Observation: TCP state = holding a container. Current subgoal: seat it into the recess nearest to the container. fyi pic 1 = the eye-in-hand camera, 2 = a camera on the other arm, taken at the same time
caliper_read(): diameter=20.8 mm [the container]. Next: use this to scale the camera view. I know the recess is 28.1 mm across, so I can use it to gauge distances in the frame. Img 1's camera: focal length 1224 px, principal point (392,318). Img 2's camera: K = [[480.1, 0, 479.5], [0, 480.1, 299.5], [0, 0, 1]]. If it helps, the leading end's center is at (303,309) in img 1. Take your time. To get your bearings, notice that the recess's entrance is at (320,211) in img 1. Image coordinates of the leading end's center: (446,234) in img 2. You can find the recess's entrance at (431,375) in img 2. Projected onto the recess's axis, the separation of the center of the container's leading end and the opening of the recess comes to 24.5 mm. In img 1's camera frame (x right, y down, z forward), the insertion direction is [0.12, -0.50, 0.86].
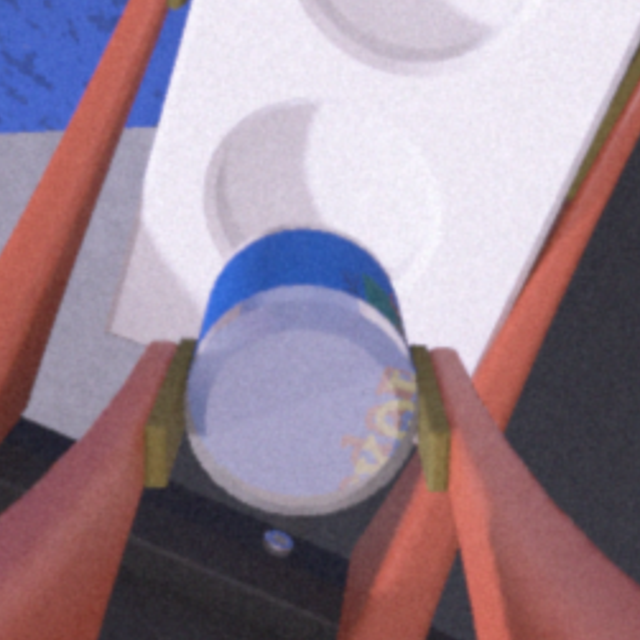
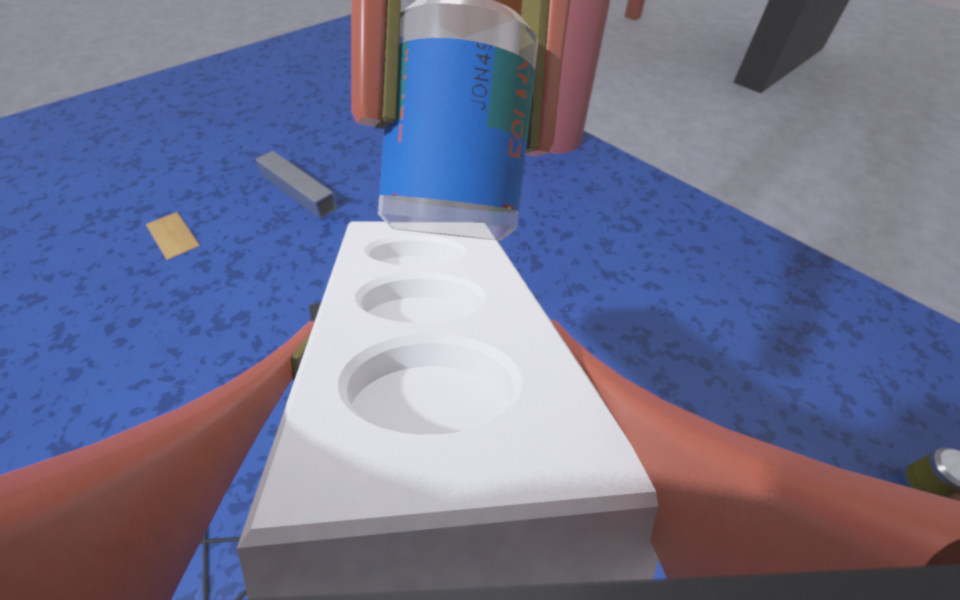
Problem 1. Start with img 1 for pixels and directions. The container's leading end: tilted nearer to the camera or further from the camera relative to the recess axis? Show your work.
Leading end at (303,309)
30 mm back along its center line: (302,419)
If it were straight, that would be at (243,476)
The difference has a component of 65.9 px nearer to the camera
At about 8.99 px/mm, that's 65.9 / 8.99 = 7.3 mm
Its tail end leans asin(7.3 / 30) = 14° that way, so its leading end points further from the camera
Answer: Further

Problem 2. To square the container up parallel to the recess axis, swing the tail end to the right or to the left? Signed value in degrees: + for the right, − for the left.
-6

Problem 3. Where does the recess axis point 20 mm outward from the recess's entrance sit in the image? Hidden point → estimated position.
(291,287)

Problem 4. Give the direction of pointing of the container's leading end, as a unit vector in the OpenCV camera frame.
[-0.06, -0.33, 0.94]

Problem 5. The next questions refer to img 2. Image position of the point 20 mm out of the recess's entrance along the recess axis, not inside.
(432,264)

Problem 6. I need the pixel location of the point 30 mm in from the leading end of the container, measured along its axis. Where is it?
(467,23)

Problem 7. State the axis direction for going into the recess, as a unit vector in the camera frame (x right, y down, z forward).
[-0.05, 0.92, 0.39]

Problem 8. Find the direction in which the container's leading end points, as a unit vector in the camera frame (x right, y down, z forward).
[-0.11, 0.98, 0.14]

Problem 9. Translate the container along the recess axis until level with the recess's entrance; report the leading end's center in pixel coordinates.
(444,373)

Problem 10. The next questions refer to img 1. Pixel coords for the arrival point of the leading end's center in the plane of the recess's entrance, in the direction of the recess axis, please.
(338,213)

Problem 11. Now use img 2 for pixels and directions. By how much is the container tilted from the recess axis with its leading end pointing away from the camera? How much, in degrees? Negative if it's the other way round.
-15

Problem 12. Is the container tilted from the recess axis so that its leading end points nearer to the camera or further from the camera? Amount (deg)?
Nearer, 15 deg

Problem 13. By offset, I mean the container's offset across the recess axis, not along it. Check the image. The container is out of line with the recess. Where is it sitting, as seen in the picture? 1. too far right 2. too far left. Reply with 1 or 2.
1

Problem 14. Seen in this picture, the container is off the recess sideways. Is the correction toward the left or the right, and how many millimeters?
Toward the left, 2.1 mm
